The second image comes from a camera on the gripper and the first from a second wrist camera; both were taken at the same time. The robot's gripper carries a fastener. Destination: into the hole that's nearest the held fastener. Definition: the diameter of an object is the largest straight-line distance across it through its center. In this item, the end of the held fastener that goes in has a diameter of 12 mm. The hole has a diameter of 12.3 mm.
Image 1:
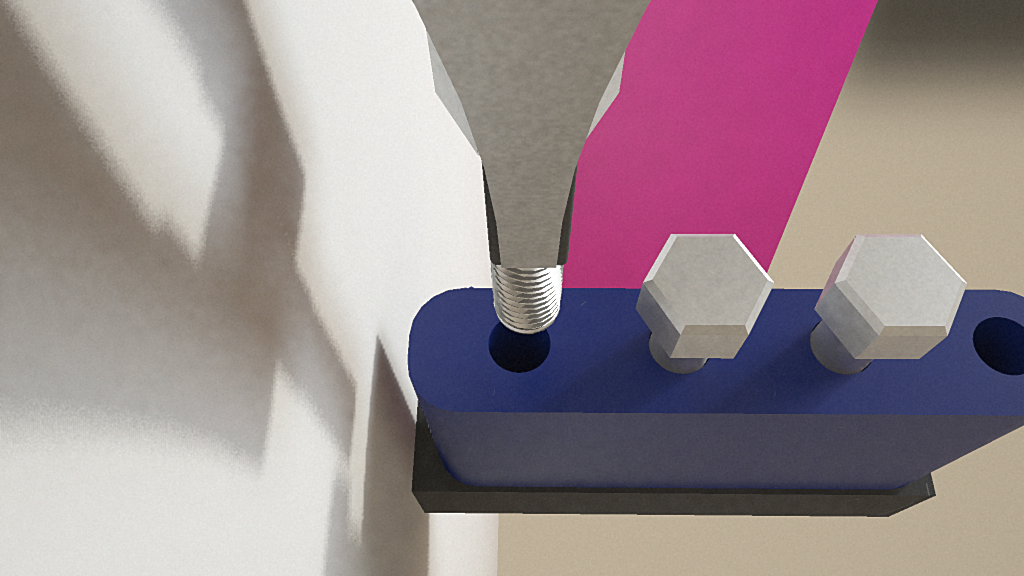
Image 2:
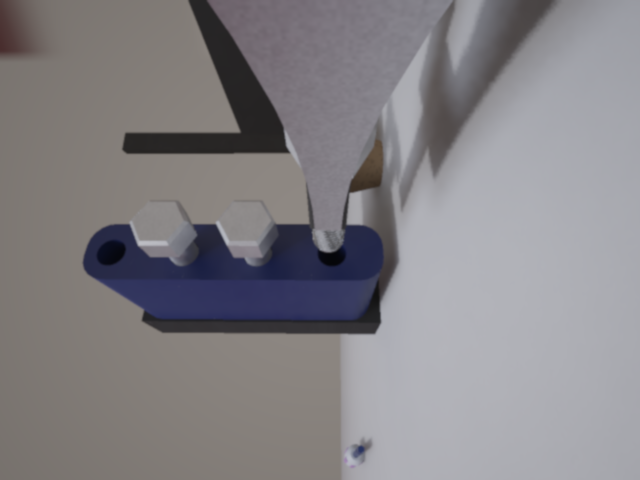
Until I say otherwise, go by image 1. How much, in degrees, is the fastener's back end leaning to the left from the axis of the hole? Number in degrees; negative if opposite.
0
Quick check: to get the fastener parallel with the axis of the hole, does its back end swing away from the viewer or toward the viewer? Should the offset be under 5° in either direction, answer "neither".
neither
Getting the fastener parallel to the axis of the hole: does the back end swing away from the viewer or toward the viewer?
toward
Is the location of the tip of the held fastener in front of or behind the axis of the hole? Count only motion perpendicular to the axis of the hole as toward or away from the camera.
behind
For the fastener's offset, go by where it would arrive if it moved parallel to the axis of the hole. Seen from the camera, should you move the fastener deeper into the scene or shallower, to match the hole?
Shallower
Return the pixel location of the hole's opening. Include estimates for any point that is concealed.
(519, 343)
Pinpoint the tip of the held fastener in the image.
(527, 305)
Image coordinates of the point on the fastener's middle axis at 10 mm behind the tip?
(527, 277)
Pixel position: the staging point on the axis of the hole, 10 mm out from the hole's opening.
(518, 322)
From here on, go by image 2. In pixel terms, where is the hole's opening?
(331, 253)
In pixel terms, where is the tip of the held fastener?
(328, 238)
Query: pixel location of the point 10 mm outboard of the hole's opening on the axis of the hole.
(332, 242)
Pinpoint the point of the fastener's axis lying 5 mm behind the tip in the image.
(328, 232)
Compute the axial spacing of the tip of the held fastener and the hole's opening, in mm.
15.6 mm
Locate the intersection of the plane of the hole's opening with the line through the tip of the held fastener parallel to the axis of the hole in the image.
(328, 255)
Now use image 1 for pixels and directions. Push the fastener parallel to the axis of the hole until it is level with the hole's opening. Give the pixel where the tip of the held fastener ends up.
(526, 339)
